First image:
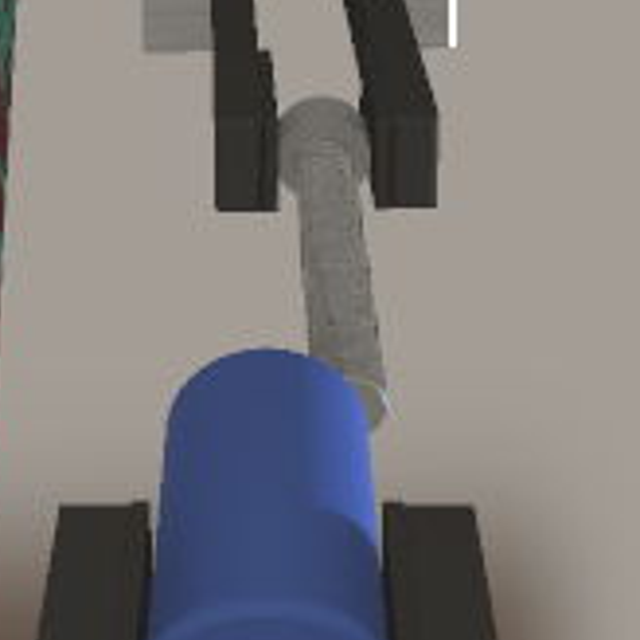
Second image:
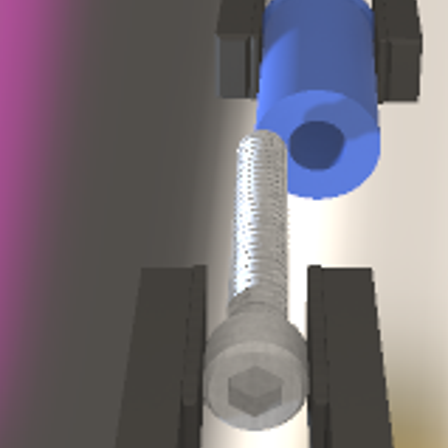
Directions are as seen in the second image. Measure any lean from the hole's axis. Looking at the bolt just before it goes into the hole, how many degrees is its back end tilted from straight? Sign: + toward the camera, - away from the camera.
+4°
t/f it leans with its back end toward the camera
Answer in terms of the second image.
true
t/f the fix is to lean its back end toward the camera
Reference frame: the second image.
false
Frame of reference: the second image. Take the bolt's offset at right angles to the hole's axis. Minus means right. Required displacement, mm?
-8.7 mm
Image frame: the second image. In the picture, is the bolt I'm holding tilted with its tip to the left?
Yes
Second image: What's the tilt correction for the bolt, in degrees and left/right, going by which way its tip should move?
2° right
